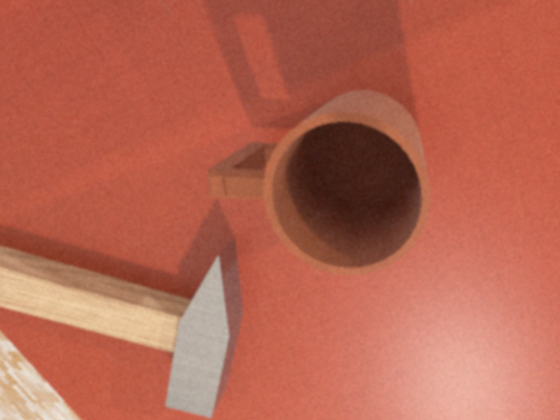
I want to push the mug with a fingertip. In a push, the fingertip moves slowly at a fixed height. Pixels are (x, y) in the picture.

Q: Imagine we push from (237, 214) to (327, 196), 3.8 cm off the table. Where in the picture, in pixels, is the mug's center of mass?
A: (345, 167)

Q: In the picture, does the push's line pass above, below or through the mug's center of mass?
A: Below it

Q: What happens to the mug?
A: It slides, and turns counterclockwise by about 10° (seen from above).
